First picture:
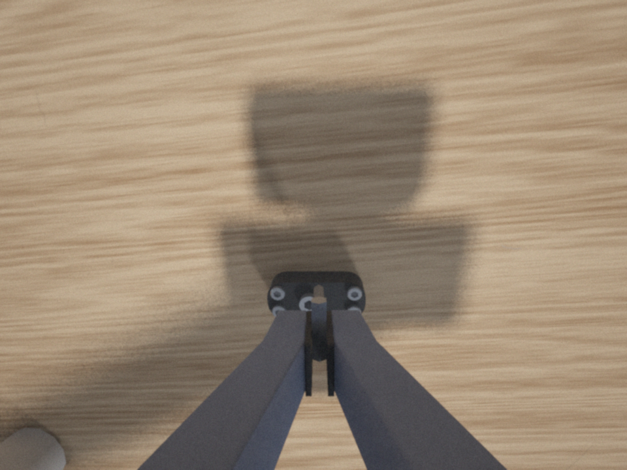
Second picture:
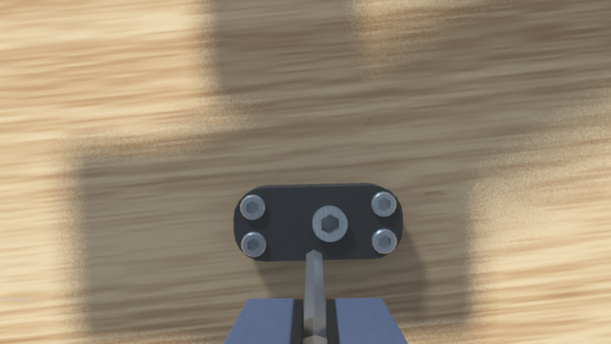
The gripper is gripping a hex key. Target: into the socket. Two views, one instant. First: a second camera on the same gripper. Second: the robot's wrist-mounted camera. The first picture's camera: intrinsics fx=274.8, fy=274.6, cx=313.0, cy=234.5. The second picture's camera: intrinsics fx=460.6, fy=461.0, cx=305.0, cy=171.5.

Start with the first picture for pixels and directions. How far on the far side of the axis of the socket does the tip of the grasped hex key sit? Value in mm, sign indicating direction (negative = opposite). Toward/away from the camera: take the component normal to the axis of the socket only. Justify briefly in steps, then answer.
Tip at [318, 289], socket at [309, 305]
Gap along the axis ≈ 0.4 mm
Pushed straight in, it lands at [318, 289]
Its miss has a component of 17.1 px nearer to the camera
Scale that way ≈ 1.86 px/mm
Offset = 17.1 / 1.86 = 9.2 mm
Answer: -9.2
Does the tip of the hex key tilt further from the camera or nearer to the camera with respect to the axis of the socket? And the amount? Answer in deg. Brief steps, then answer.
If it were straight, the hex key would be seen about 32° from end-on
It's seen about 23° from end-on
Its back end leans 32 - 23 = 9° nearer to the camera, so its tip points further from the camera
Answer: Further, 9°
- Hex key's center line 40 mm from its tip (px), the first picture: [319, 340]
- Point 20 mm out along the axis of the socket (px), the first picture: [306, 335]
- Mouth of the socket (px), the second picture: [330, 224]
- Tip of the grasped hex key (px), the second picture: [314, 257]
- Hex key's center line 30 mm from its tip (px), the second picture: [314, 313]
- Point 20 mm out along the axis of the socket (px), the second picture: [336, 238]
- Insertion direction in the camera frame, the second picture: [-0.02, -0.05, 1.00]
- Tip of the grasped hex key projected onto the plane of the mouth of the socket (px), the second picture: [314, 257]
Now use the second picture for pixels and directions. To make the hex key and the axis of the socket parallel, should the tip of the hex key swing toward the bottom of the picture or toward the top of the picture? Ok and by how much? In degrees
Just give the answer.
Down, 9°
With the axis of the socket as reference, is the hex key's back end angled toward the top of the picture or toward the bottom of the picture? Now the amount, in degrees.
Down, 9°
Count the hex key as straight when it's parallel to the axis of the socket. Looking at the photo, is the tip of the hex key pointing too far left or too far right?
It's pointing too far right.
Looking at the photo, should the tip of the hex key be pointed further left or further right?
It should be pointed further left.
